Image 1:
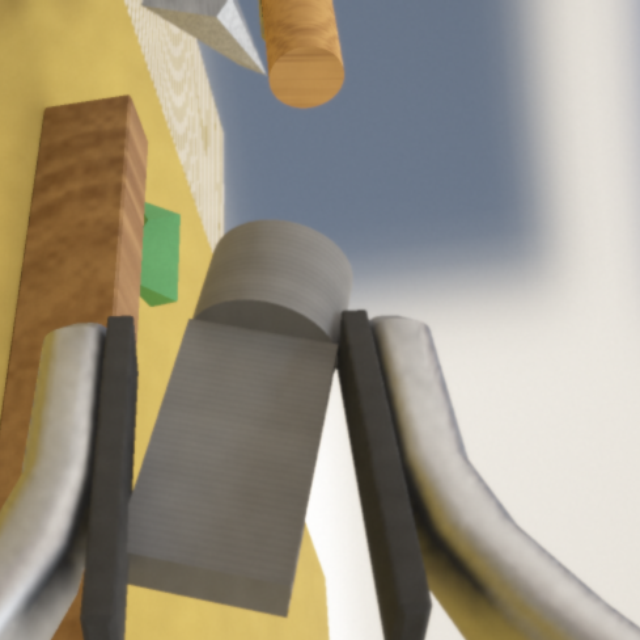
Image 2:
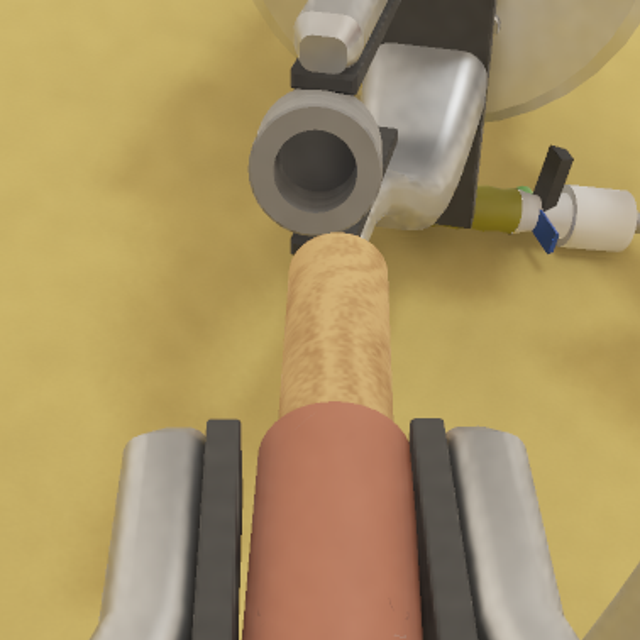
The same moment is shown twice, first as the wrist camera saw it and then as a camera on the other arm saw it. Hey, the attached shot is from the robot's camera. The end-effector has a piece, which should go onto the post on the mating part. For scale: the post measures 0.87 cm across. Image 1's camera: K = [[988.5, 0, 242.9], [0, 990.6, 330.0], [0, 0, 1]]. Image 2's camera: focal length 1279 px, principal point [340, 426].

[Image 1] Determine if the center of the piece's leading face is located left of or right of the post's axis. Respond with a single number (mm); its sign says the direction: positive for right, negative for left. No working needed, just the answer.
-5
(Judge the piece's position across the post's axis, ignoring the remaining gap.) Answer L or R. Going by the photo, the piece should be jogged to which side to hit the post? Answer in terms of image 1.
R
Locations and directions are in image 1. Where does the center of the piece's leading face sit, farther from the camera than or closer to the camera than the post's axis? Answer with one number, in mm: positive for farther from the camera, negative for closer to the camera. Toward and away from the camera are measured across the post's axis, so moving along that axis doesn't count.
2
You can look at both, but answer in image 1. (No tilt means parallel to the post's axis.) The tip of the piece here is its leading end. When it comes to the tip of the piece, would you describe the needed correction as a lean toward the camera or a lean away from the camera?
Toward
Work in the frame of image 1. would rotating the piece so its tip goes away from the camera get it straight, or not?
no
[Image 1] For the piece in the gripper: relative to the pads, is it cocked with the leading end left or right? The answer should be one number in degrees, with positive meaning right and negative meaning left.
15
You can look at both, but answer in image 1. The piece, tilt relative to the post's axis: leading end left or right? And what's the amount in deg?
Right, 14°
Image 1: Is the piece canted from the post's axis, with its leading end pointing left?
No
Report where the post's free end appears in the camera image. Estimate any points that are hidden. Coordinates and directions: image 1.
[306, 78]
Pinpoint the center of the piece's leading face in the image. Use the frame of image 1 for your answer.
[282, 269]
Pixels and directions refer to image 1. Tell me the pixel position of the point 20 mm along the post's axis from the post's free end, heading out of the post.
[323, 201]
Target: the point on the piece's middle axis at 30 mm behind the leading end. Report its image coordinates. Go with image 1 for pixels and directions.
[214, 535]
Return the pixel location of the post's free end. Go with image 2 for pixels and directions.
[338, 275]
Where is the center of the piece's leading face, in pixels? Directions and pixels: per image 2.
[315, 172]
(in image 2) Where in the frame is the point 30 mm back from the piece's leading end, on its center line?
[324, 114]
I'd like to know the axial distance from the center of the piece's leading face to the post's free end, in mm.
27 mm
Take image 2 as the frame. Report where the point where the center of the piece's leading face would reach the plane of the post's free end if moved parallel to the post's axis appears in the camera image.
[308, 317]
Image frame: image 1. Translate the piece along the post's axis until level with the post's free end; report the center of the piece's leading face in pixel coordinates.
[266, 96]
